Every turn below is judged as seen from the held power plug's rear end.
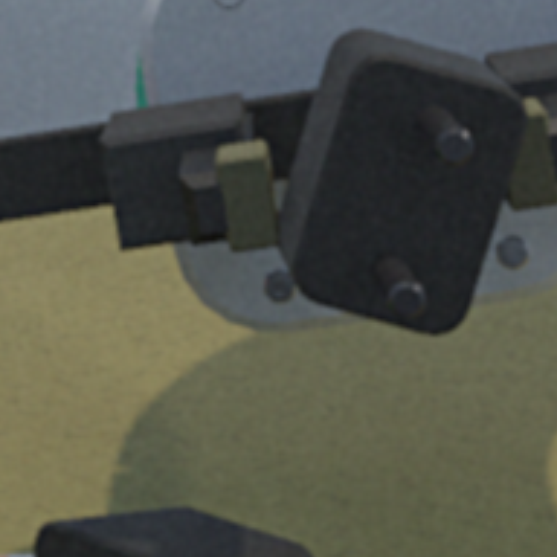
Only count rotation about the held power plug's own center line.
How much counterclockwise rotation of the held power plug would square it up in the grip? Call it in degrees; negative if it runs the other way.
-26
